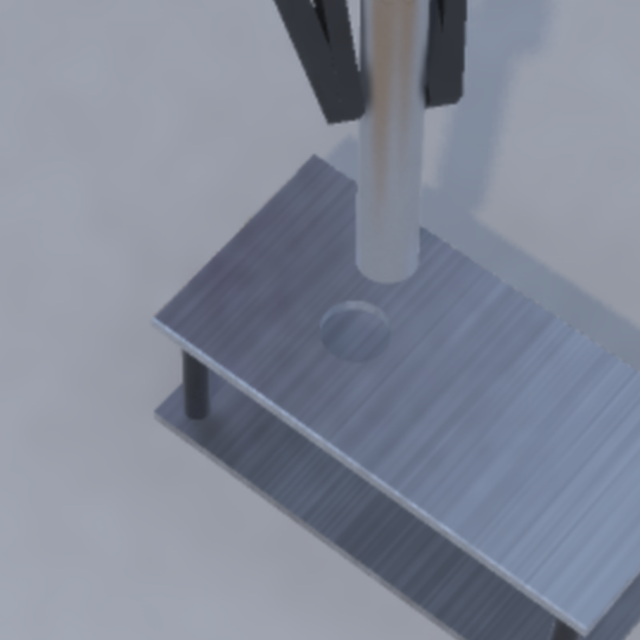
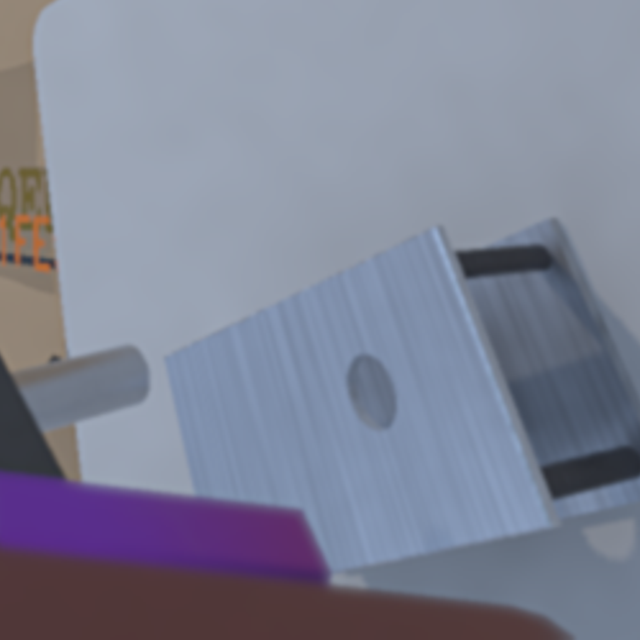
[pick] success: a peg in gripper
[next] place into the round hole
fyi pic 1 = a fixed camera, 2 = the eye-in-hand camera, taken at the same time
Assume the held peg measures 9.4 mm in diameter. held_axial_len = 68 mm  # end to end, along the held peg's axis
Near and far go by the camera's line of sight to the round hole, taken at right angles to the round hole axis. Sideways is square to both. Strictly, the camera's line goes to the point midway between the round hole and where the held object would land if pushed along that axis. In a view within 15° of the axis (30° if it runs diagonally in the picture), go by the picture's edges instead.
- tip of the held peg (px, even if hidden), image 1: [387, 266]
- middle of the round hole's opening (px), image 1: [355, 331]
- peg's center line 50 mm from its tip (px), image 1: [394, 21]
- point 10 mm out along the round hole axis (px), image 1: [358, 299]
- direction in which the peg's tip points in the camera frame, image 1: [0.05, 0.61, 0.79]
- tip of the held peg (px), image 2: [137, 372]
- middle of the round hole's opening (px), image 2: [371, 392]
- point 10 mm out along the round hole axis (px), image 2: [331, 398]
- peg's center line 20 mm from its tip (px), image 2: [50, 395]
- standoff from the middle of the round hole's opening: 43.0 mm
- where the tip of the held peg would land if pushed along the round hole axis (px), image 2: [316, 348]
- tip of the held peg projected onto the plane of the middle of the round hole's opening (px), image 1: [371, 406]
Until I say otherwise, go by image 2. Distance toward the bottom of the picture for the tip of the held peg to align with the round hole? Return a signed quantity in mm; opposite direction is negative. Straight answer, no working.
8.3
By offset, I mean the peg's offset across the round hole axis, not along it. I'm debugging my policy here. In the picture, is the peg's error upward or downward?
Upward
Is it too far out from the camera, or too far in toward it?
Too far out from the camera, 12.2 mm.
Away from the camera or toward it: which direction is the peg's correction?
Toward the camera.
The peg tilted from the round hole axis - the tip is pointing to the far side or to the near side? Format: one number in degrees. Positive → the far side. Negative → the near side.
8
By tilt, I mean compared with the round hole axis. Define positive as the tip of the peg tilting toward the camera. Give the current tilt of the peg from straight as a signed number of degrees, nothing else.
-8
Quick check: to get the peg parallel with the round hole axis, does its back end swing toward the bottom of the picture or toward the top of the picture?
up
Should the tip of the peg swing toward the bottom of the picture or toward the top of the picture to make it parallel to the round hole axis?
down
